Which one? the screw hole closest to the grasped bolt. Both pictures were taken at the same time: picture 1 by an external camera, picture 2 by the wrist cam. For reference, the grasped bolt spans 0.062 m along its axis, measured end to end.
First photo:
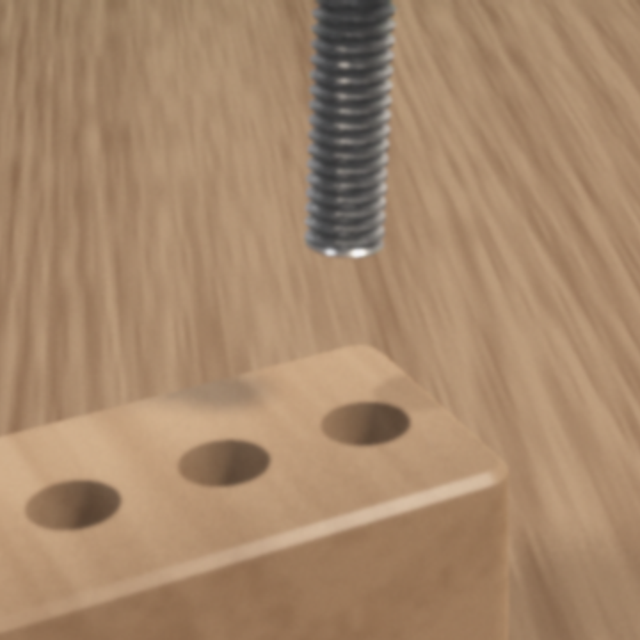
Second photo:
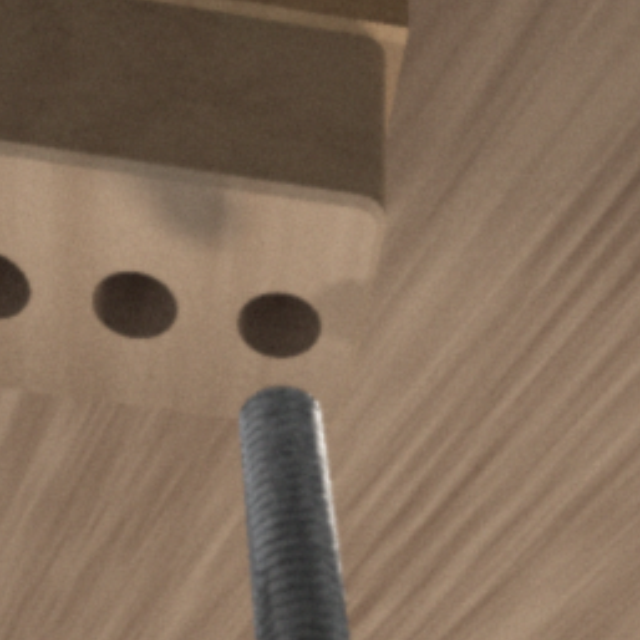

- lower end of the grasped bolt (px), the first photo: [344, 246]
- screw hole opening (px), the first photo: [365, 423]
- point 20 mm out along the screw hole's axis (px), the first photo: [359, 278]
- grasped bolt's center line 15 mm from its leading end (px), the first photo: [349, 125]
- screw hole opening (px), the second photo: [279, 326]
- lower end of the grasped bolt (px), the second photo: [279, 413]
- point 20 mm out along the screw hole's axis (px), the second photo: [270, 431]
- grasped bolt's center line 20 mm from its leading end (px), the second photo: [291, 536]
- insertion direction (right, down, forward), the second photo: [0.03, -0.78, 0.63]
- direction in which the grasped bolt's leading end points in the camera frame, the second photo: [-0.10, -0.75, 0.65]
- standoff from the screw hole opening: 22.1 mm
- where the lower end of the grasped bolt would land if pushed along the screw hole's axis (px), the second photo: [288, 296]
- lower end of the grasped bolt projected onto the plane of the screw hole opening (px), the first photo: [351, 405]

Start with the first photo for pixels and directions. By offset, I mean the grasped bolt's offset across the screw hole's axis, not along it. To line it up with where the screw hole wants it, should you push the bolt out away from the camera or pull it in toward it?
Pull in

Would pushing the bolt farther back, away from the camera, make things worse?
Yes

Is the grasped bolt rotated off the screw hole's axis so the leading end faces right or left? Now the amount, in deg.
left, 5°

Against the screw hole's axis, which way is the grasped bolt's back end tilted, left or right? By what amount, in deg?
right, 5°

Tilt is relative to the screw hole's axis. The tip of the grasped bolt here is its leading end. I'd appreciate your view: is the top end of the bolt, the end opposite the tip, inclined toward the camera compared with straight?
No
